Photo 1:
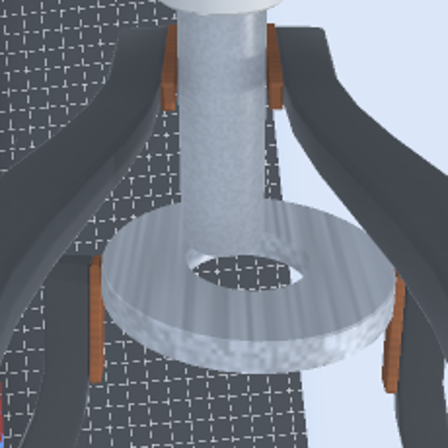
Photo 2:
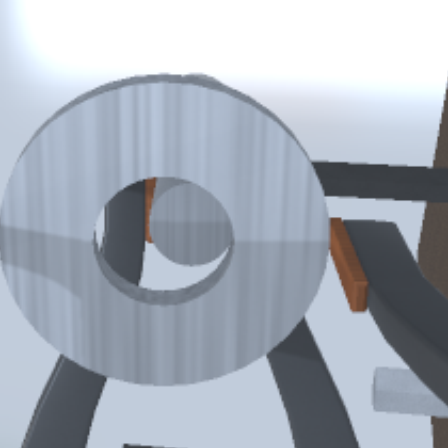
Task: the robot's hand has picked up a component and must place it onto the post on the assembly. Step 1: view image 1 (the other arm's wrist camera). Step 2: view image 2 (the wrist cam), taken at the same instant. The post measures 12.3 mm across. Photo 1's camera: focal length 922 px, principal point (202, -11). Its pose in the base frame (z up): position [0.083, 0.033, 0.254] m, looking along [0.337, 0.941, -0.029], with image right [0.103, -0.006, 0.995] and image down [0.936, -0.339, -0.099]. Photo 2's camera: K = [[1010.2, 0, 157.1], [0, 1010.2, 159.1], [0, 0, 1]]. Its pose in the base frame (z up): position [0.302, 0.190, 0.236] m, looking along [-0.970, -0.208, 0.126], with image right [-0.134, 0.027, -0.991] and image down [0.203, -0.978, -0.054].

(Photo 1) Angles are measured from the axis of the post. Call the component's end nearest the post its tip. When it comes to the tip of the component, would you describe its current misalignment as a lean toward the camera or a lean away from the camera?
Away
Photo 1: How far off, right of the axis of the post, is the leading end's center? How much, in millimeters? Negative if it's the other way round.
3.8
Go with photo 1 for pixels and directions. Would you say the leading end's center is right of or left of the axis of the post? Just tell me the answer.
right
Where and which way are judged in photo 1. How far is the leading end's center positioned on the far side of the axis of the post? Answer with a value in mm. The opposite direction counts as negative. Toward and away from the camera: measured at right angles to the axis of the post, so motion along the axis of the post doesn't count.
0.9
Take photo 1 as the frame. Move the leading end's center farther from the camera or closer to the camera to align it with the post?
closer
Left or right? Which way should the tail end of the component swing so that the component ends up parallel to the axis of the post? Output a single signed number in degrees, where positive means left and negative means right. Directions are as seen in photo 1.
-2
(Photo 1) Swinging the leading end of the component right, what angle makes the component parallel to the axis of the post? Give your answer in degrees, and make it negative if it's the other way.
-2
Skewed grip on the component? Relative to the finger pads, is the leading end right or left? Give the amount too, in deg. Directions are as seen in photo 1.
0 degrees
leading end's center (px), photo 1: (247, 258)
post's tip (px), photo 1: (222, 231)
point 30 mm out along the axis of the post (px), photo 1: (223, 390)
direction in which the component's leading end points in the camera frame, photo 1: [0.03, -0.98, -0.21]
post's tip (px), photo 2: (191, 225)
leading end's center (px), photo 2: (163, 229)
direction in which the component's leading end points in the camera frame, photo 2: [0.01, -0.34, 0.94]
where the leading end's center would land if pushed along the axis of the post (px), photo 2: (165, 219)
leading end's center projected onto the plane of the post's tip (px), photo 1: (248, 228)
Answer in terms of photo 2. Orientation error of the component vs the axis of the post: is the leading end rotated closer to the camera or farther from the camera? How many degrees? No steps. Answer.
8 degrees closer
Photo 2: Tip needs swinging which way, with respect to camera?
Away from the camera.
